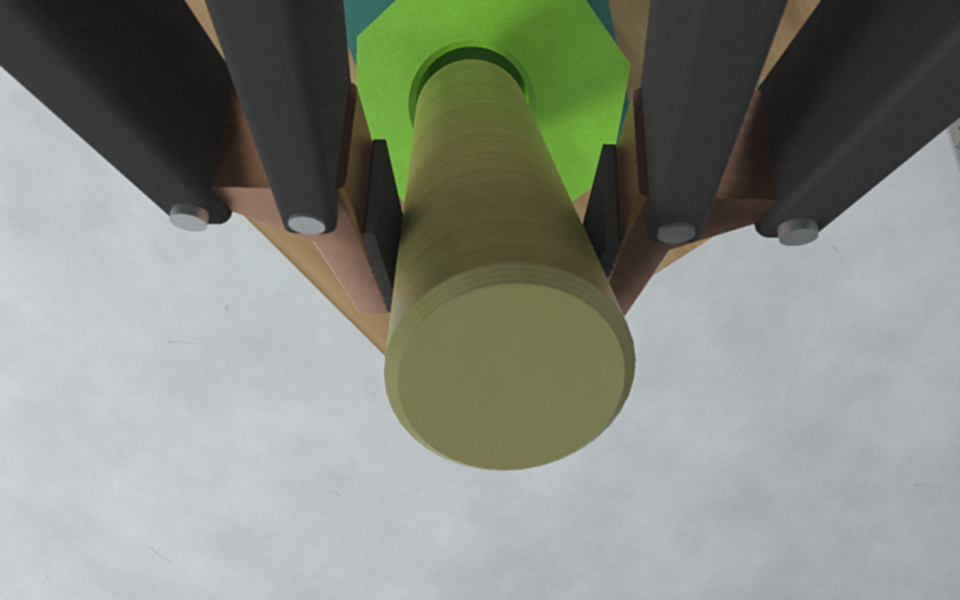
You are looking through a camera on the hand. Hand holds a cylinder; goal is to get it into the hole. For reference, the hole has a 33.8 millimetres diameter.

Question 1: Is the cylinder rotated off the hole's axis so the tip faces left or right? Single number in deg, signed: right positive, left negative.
-3

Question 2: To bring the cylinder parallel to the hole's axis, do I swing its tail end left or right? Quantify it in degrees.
left, 3°

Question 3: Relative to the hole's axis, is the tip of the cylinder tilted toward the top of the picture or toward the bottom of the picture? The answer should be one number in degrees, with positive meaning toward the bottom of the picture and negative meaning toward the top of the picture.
-1
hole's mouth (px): (472, 107)
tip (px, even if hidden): (471, 115)
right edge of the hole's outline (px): (529, 107)
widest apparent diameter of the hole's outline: 115 px
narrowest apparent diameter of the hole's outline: 113 px
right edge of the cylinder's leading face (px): (520, 115)
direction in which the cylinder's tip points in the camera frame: [-0.05, -0.48, 0.87]

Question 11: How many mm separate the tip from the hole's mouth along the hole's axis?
Can't tell exactly from nearly end-on: about 0 to 21 mm. A side view would settle it.
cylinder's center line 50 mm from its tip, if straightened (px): (466, 170)
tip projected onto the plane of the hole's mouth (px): (472, 106)
